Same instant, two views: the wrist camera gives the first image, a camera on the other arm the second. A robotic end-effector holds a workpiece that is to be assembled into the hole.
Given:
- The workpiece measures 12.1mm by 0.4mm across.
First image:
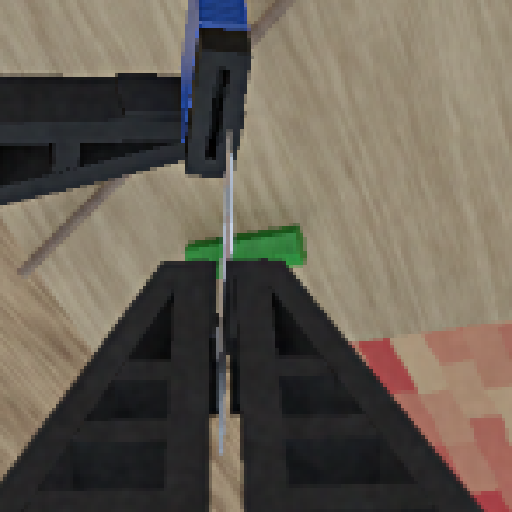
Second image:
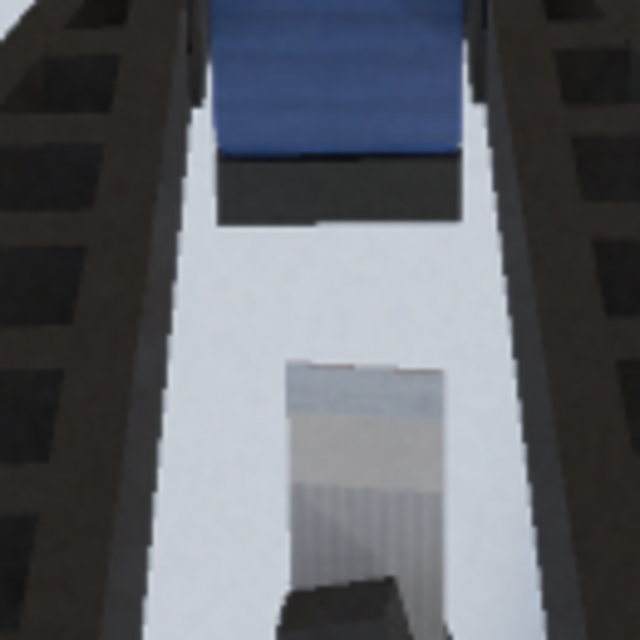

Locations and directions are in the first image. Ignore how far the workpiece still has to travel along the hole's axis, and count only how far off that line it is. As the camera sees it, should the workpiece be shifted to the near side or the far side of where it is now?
the far side
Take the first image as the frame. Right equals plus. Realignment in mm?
-1 mm
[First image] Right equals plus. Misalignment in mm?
1 mm
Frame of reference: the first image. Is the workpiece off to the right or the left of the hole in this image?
The right
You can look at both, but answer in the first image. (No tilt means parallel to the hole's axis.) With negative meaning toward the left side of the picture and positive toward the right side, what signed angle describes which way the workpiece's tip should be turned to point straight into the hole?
-4°
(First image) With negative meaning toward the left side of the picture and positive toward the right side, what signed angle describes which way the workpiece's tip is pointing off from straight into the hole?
+4°
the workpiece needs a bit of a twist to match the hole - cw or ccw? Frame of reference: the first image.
cw
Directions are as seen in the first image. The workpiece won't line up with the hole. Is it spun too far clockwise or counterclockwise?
It's spun 8° too far counterclockwise.
